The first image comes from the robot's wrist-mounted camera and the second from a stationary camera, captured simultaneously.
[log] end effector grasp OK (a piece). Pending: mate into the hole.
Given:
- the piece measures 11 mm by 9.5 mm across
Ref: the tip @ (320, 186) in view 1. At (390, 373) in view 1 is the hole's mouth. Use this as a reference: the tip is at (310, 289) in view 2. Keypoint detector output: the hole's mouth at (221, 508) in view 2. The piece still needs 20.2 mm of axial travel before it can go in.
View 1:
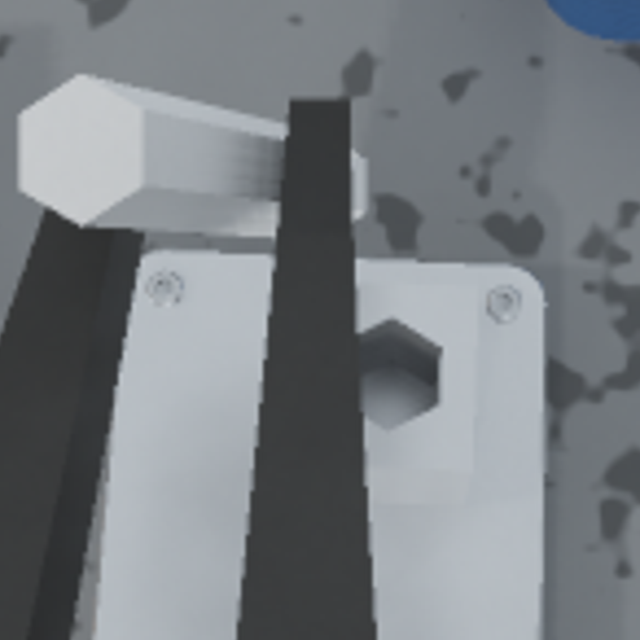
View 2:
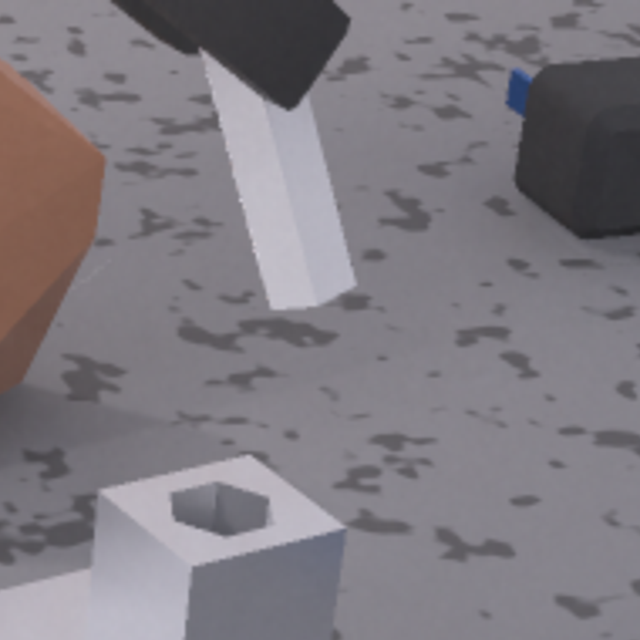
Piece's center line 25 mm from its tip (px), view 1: (244, 174)
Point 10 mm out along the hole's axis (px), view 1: (390, 353)
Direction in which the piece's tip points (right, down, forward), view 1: [0.25, 0.06, 0.97]
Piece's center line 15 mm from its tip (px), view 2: (277, 162)
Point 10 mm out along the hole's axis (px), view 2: (230, 427)
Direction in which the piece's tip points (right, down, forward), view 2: [0.28, 0.83, 0.48]
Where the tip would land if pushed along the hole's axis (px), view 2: (290, 452)
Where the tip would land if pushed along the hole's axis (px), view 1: (325, 240)
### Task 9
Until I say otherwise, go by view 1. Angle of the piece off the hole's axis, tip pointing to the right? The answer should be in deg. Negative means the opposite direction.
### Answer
14.4
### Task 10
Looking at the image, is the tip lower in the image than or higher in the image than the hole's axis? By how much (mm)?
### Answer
Higher, 15.2 mm
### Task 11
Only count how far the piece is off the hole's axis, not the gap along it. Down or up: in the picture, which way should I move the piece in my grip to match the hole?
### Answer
down
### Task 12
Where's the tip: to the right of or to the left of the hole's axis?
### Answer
Left
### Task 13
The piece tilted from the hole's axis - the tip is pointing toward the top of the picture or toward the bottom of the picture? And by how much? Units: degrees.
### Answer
Up, 14.2°
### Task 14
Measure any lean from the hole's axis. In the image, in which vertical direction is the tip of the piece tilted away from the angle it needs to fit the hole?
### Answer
Up
